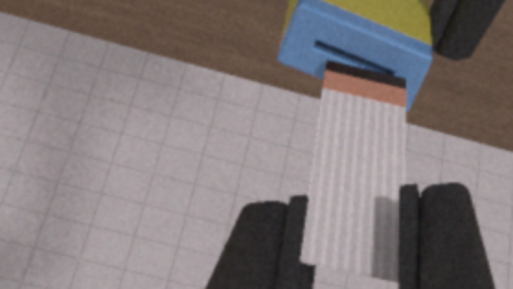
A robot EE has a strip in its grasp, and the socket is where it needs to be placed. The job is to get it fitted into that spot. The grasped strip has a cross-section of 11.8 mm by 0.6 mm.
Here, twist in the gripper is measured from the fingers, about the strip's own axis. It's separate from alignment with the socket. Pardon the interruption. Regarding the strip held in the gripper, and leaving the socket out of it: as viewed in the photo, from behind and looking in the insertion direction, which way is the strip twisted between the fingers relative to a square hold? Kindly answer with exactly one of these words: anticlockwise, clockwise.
clockwise
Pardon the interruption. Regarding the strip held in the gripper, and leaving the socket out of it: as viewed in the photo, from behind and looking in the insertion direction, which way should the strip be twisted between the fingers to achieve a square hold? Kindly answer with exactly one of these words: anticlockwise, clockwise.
anticlockwise
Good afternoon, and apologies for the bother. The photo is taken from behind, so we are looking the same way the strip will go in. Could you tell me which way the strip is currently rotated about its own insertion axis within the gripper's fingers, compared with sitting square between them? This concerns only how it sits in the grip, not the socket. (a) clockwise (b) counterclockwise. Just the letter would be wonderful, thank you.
a
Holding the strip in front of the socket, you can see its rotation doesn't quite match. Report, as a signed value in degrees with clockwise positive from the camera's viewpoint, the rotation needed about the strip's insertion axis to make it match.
+9.1 degrees
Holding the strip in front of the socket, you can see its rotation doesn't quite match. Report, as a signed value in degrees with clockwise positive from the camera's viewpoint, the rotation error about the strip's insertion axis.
-9.1 degrees
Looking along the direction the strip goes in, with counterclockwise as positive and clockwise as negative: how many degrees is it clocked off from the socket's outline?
9.1°
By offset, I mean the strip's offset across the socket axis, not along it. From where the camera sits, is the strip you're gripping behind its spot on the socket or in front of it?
Behind
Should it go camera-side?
Yes.
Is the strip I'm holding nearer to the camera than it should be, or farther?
It's farther than it should be.
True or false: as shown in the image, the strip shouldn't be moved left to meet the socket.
False
